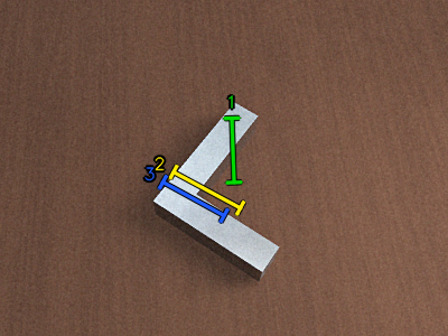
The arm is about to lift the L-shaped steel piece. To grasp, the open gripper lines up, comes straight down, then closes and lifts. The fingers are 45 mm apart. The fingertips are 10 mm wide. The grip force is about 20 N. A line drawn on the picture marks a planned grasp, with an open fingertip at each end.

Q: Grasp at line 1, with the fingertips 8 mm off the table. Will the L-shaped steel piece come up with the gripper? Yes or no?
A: No
